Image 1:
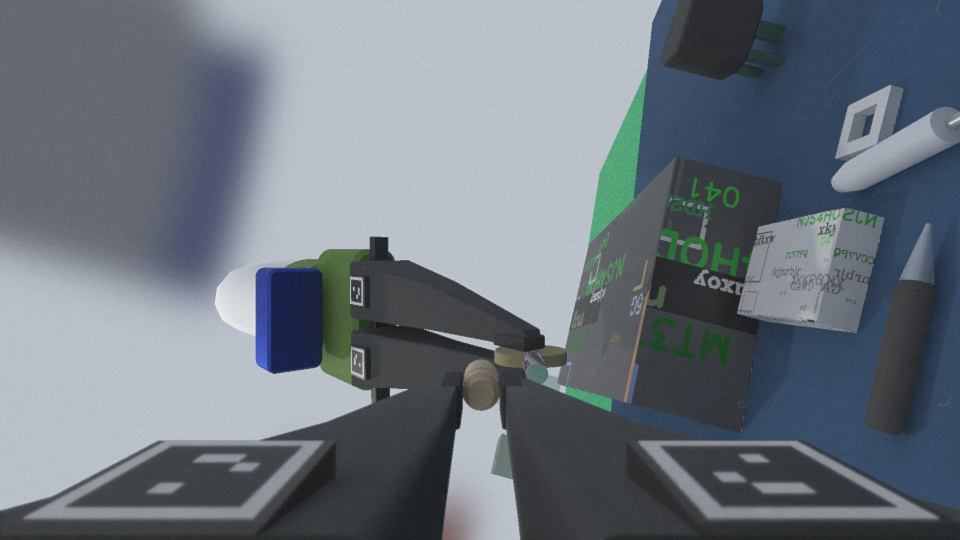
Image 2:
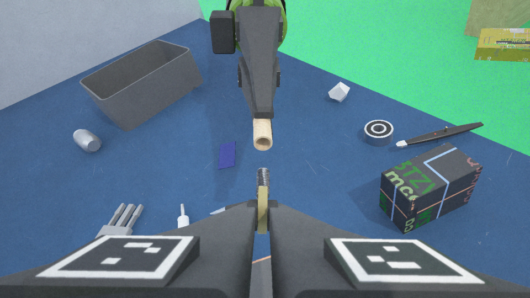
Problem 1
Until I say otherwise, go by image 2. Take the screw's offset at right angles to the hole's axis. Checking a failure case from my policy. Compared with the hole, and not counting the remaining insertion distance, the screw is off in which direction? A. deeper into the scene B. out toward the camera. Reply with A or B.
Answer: A
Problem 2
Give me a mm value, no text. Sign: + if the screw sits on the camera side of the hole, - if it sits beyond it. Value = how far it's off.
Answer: -19.1
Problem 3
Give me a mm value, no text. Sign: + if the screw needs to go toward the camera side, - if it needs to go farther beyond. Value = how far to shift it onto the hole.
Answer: 19.1
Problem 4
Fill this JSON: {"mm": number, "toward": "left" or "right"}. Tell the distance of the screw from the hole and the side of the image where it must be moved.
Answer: {"mm": 0.9, "toward": "right"}
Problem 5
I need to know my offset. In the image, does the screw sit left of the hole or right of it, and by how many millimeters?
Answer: Left of it, 0.9 mm
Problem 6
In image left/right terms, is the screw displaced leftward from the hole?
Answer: Yes
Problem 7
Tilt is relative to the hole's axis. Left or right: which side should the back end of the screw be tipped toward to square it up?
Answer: Right
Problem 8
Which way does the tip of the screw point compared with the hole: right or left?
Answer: Right
